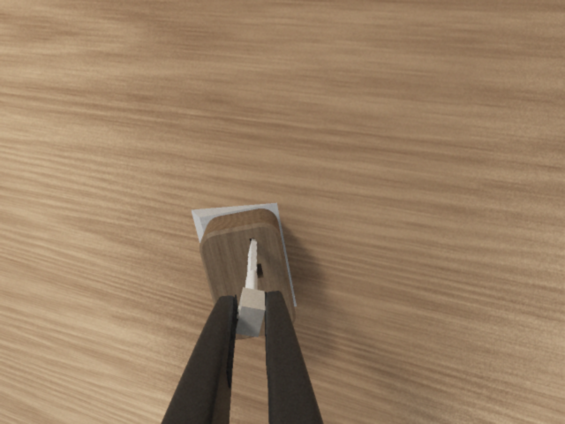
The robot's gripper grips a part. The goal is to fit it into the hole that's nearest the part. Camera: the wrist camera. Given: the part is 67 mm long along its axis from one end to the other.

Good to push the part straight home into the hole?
No. Turn the part 24° anticlockwise, as seen from its rear end. Then push it straight in.
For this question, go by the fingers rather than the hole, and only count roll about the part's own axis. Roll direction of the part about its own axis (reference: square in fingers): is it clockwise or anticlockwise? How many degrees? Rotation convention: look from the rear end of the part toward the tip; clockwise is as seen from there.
Unclear from this view: somewhere between 31° clockwise and 2° clockwise. A closer look or another angle would help.
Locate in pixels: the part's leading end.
(252, 242)
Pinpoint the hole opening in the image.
(252, 242)
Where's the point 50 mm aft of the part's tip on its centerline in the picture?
(250, 294)
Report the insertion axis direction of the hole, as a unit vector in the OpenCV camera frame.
[-0.06, -0.29, 0.95]
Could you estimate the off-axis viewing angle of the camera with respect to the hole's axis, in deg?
22°
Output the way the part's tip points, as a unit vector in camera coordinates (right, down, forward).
[-0.06, -0.29, 0.95]
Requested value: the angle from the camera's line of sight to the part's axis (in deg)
22°
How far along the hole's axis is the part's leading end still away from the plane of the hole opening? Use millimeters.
0 mm
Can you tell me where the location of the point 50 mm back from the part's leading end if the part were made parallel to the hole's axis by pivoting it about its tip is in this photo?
(250, 294)
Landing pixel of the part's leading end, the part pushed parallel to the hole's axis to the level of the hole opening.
(252, 242)
